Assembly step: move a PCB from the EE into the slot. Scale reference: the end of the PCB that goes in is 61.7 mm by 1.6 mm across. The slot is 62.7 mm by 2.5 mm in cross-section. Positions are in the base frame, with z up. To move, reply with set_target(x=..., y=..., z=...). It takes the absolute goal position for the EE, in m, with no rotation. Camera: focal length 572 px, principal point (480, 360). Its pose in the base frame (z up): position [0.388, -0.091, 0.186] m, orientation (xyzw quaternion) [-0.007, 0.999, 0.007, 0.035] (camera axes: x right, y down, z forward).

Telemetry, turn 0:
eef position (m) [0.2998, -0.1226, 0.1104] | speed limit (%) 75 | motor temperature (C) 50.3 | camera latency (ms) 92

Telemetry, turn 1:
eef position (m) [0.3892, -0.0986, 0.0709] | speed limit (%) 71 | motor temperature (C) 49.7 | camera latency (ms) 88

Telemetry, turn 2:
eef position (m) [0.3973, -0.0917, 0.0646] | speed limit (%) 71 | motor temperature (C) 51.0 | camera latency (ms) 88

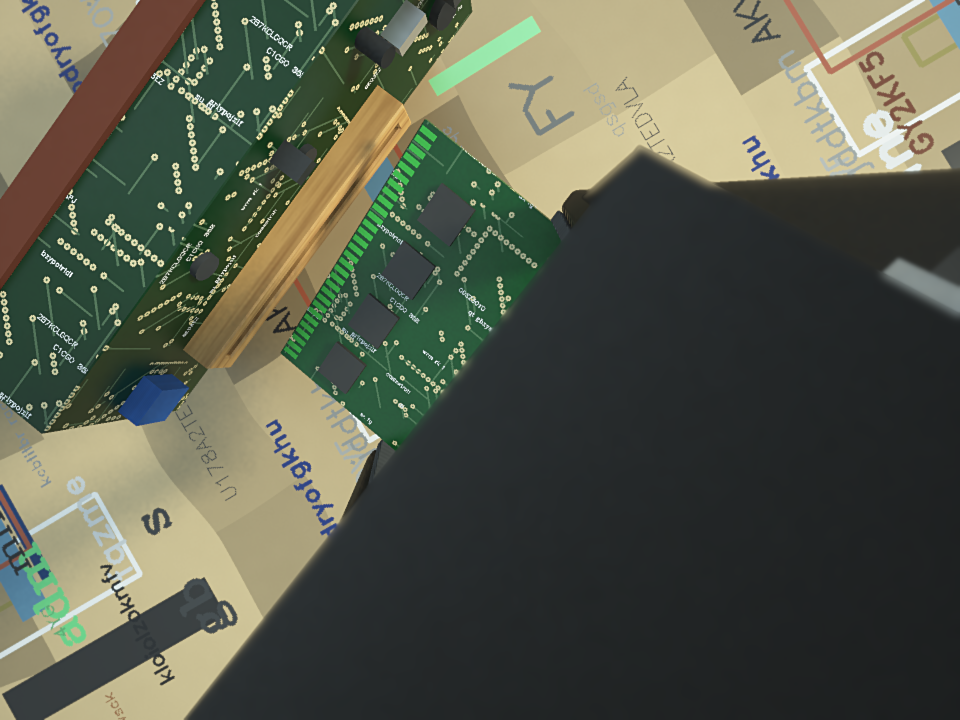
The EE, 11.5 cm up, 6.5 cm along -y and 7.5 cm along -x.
set_target(x=0.3223, y=-0.1567, z=0.1796)
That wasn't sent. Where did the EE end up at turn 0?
[0.2998, -0.1226, 0.1104]
